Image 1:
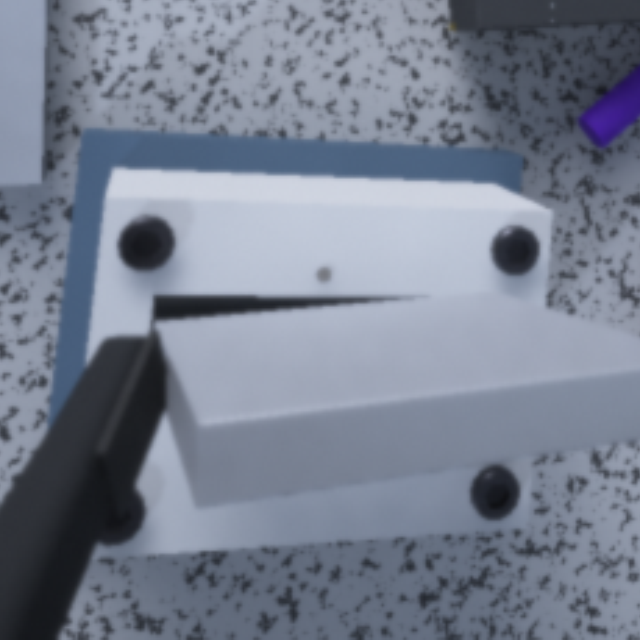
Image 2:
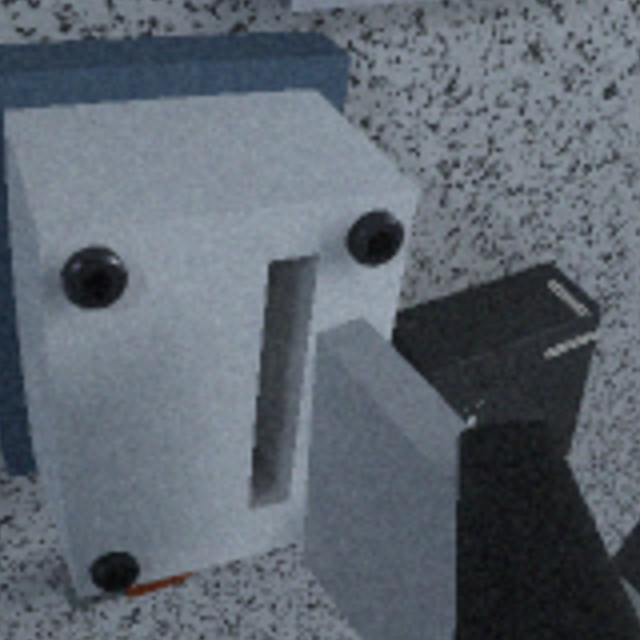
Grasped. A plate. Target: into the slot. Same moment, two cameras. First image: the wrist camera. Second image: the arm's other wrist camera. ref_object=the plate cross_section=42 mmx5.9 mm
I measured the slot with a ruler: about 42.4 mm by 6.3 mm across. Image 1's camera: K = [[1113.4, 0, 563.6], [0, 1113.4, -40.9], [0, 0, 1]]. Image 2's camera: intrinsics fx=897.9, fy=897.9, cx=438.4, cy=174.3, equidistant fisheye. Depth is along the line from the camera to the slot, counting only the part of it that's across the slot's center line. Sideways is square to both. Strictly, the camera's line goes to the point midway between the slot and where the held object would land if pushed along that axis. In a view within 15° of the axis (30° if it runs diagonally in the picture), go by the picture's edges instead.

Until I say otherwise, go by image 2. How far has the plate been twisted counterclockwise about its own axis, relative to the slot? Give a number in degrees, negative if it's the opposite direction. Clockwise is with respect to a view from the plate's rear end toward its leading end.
5
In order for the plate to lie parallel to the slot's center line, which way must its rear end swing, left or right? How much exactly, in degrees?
Left, 5 degrees
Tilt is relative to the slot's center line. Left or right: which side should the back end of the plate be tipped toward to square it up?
Left
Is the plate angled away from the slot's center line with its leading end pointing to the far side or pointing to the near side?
Near side
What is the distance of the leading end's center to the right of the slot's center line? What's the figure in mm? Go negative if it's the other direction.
1
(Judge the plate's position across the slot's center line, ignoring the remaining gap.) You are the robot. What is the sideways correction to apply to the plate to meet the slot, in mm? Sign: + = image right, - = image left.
-1 mm
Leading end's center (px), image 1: [333, 329]
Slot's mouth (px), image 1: [319, 319]
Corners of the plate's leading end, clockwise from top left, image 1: [154, 321], [492, 291], [493, 337], [153, 374]
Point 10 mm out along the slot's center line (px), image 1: [330, 339]
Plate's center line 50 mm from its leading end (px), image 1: [454, 410]
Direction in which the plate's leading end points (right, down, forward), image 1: [-0.39, 0.17, 0.91]
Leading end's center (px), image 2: [328, 454]
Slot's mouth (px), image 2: [279, 396]
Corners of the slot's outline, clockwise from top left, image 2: [269, 261], [319, 253], [289, 501], [248, 511]
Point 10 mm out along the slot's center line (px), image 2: [312, 449]
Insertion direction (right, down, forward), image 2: [-0.51, -0.46, 0.72]
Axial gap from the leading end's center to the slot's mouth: 11 mm
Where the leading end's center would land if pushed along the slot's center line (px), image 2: [290, 395]
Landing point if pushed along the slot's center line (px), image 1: [320, 308]
